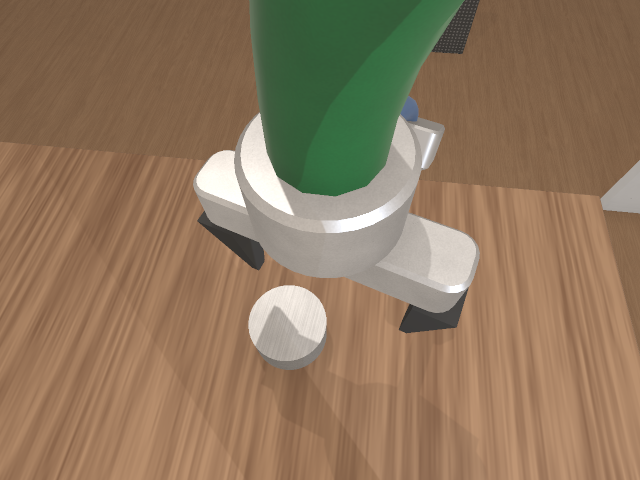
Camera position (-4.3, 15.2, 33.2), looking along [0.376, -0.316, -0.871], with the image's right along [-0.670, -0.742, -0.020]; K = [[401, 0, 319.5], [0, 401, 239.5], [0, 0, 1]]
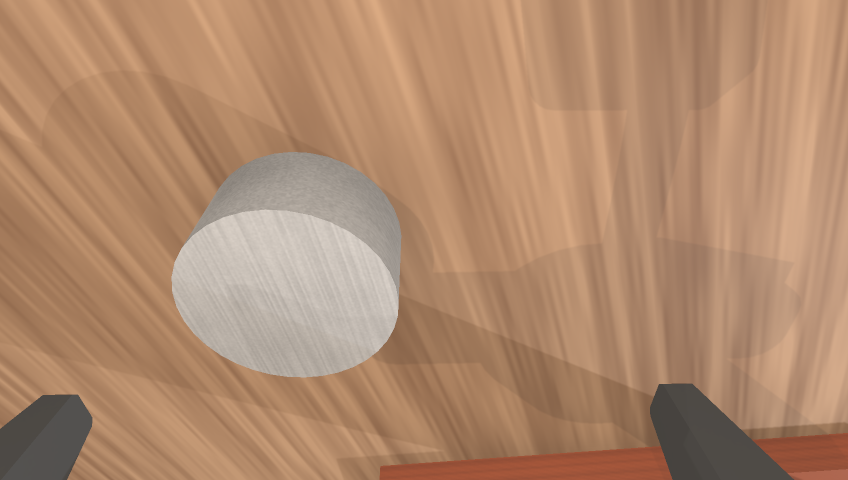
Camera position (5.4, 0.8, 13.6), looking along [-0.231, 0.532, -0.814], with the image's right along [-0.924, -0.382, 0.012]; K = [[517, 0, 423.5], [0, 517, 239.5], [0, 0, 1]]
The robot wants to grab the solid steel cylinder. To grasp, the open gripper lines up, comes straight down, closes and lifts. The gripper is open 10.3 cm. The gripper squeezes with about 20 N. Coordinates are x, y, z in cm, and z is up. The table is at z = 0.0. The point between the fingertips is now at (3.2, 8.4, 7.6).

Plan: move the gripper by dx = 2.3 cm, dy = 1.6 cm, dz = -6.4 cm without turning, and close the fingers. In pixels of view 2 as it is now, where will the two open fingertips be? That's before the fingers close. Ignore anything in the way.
(113, 231) and (470, 225)

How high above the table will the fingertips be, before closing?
1.2 cm

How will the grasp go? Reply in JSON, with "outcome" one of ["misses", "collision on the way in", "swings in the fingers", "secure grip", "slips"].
{"outcome": "secure grip"}

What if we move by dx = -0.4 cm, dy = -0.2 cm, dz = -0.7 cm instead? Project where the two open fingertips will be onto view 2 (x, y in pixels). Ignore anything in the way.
(124, 374) and (662, 365)

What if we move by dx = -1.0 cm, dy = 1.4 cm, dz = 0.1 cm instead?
(133, 461) and (650, 451)

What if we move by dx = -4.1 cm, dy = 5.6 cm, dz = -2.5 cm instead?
(271, 475) and (618, 468)
